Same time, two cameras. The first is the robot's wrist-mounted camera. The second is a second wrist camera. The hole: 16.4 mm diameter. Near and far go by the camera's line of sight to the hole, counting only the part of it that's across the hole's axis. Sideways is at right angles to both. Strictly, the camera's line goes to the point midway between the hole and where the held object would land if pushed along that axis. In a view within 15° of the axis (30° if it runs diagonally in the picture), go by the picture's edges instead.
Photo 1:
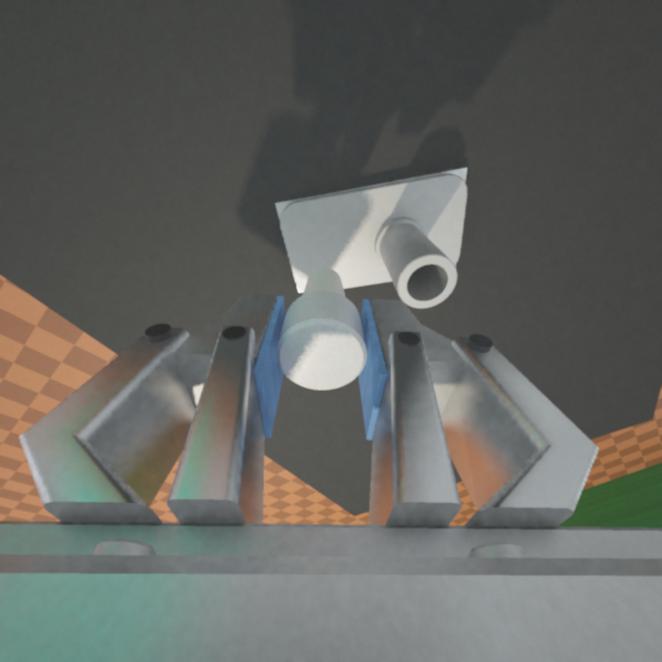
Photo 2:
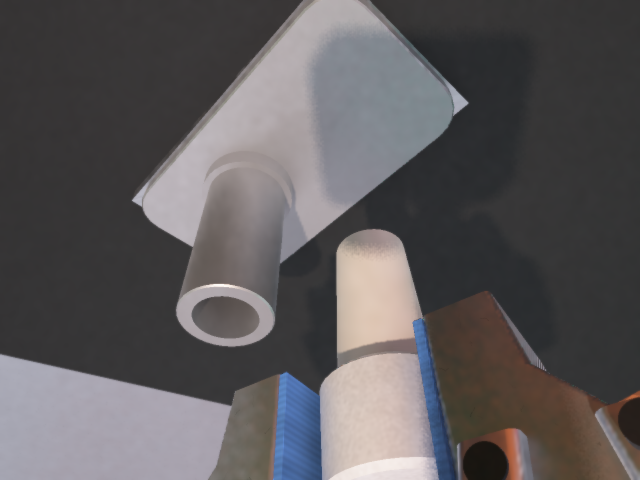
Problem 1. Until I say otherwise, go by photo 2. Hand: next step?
Swing the held bung's rear end 2 degrees to the near side, pivoting on its leading end. Shift the held bung 31 mm left and 27 mm to the far side. Then slide it straight in.
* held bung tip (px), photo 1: x=324, y=284
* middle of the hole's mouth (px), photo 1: x=427, y=283
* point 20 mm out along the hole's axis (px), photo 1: x=444, y=309
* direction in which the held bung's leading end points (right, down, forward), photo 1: [-0.01, -0.54, 0.84]
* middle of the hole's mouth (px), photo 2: x=225, y=318
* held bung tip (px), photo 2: x=370, y=253
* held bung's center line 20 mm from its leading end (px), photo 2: x=381, y=335
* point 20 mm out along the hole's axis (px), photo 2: x=212, y=393
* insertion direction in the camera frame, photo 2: [0.01, -0.67, 0.74]
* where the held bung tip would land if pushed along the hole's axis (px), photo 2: x=369, y=244
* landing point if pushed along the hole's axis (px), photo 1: x=324, y=281
